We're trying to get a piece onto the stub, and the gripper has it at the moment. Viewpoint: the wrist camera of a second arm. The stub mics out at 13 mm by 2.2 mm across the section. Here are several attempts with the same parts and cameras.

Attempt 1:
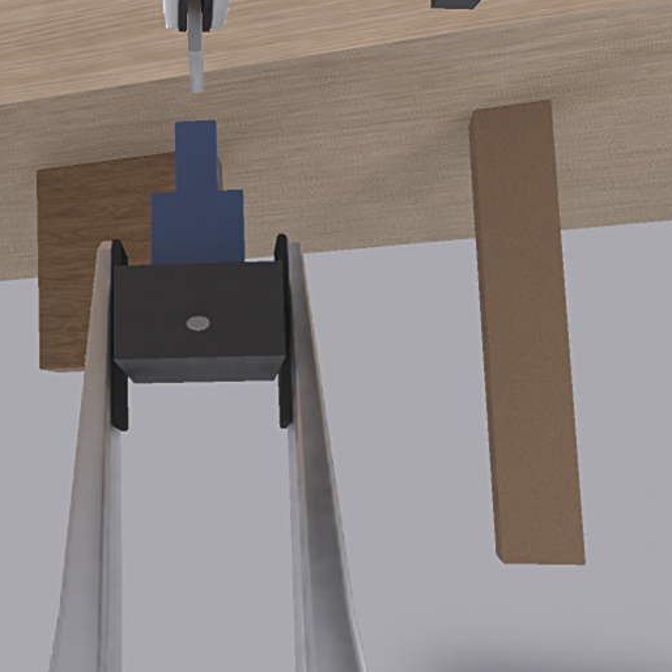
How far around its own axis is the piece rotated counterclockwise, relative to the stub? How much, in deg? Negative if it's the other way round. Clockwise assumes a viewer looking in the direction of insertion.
0
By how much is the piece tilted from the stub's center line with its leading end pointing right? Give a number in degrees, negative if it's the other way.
0
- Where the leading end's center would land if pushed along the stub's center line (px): (196, 75)
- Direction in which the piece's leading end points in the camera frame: [-0.01, -0.99, 0.16]

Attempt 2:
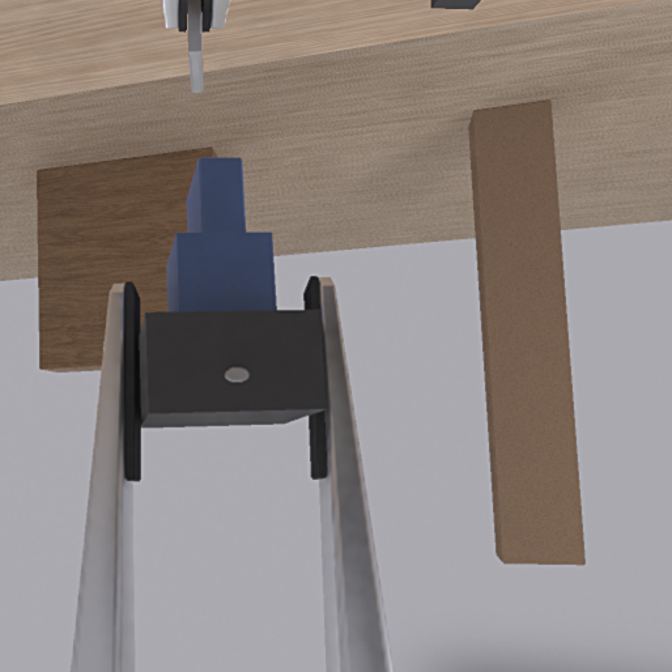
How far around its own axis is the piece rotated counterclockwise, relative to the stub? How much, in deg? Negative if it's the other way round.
-9
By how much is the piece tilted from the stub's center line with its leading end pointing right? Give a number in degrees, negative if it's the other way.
-1
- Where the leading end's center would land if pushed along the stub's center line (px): (210, 60)
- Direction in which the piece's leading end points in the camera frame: [-0.04, -0.99, 0.15]

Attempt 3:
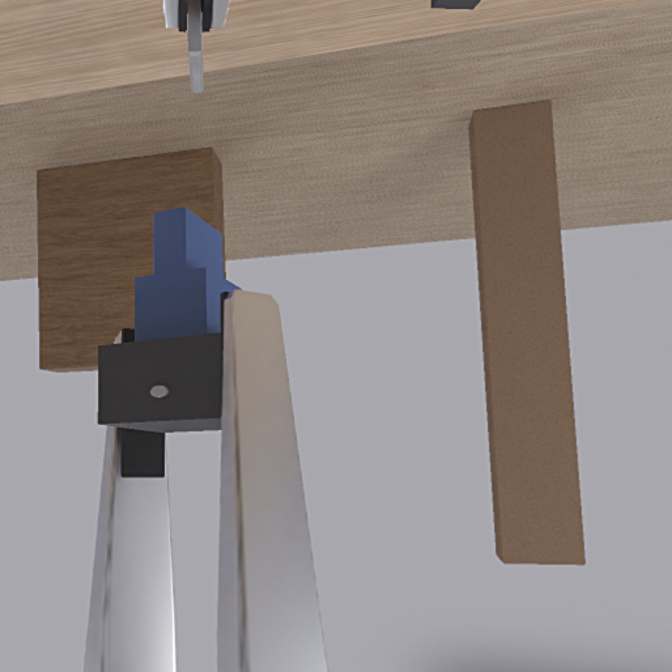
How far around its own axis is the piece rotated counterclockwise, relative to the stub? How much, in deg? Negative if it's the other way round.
23
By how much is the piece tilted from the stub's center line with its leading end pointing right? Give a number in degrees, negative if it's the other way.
0
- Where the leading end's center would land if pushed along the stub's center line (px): (187, 126)
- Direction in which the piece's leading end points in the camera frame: [-0.01, -0.99, 0.15]

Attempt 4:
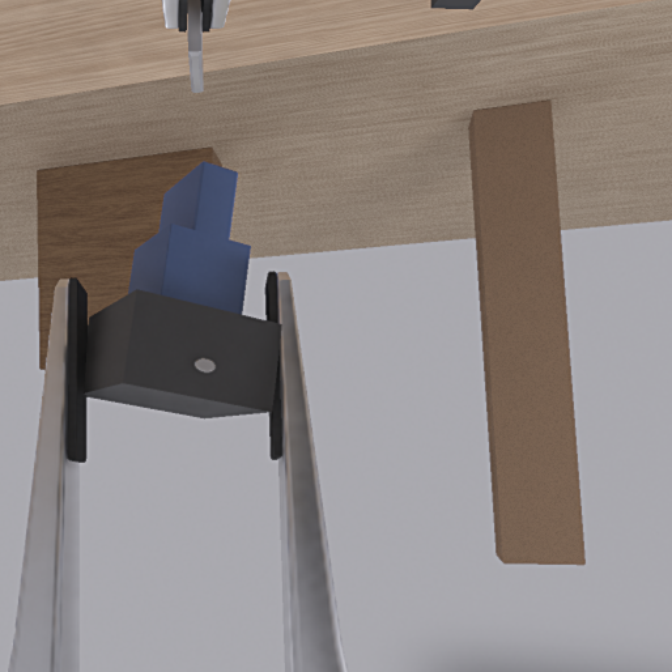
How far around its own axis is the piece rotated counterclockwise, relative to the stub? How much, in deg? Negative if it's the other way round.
-27
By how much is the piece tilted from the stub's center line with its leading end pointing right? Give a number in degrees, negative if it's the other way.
9
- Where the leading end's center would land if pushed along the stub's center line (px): (197, 88)
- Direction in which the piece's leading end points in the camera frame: [0.14, -0.98, 0.16]

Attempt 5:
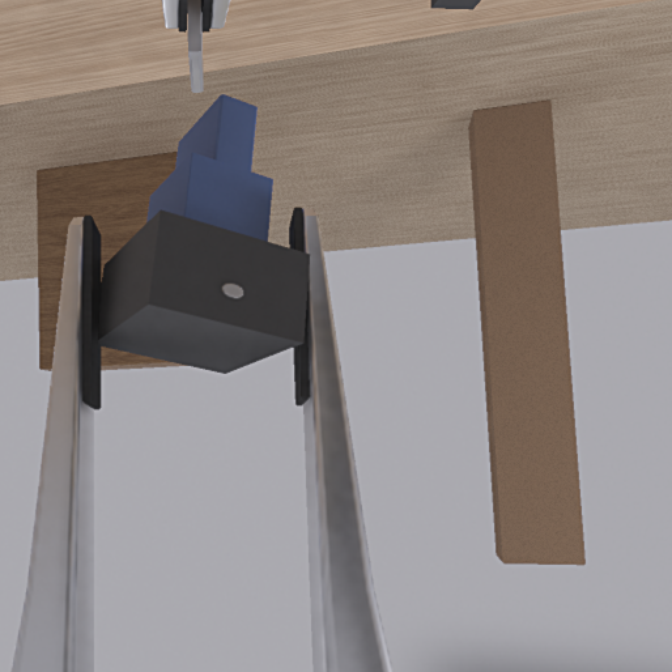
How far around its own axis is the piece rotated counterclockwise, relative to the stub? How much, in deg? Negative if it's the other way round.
-27
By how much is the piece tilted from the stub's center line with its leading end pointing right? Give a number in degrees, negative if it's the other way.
7
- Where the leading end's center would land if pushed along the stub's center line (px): (215, 73)
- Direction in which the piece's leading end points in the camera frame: [0.11, -0.96, 0.25]

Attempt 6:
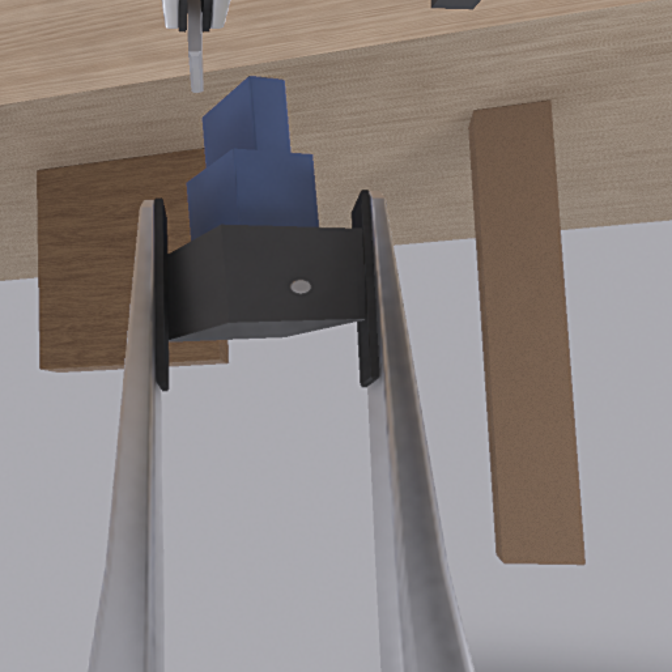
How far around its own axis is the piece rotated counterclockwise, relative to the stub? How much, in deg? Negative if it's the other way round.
-27
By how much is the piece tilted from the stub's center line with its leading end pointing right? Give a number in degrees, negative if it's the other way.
-3
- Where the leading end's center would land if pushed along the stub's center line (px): (240, 64)
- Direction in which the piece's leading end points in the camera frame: [-0.08, -1.00, 0.05]

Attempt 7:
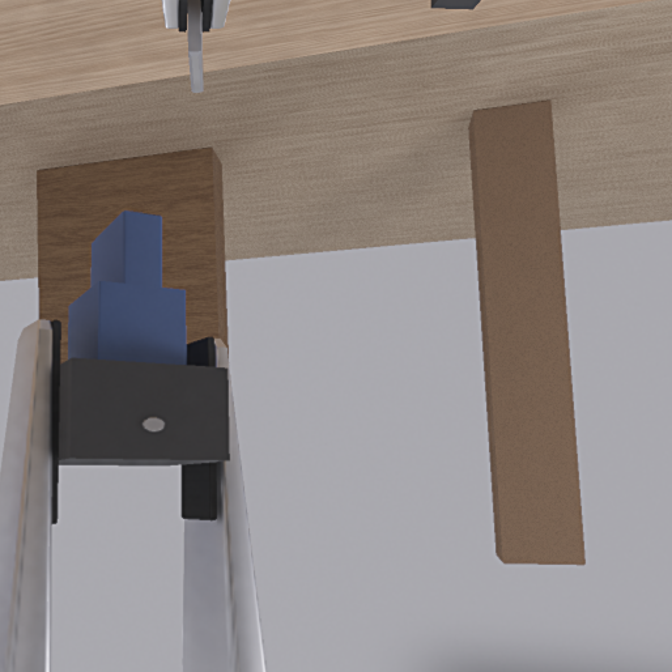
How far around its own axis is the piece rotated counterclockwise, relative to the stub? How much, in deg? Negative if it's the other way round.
-27
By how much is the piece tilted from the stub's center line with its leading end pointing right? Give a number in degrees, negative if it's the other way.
0
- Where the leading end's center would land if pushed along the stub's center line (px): (124, 80)
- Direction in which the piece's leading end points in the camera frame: [0.00, -0.99, 0.16]

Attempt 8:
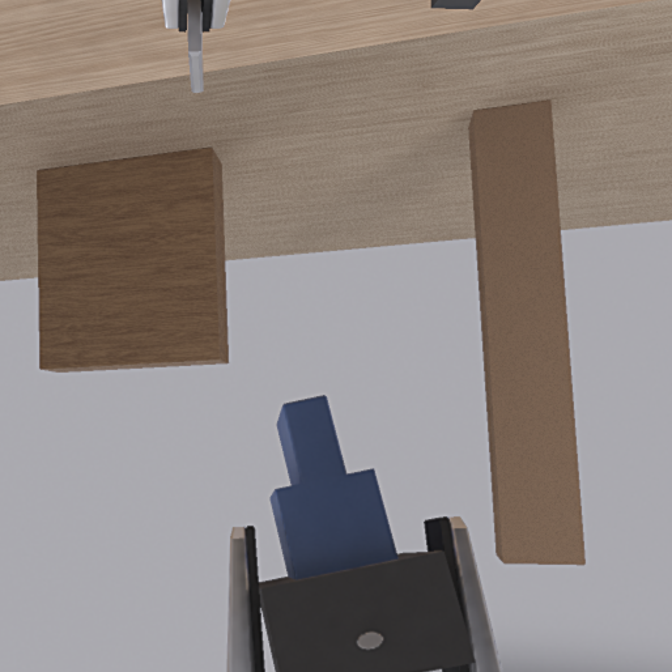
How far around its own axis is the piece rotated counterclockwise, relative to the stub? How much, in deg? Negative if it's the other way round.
0
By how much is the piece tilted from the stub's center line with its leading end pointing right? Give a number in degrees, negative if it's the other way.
-11
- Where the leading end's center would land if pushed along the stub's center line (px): (286, 70)
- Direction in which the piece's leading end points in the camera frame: [-0.20, -0.95, 0.25]
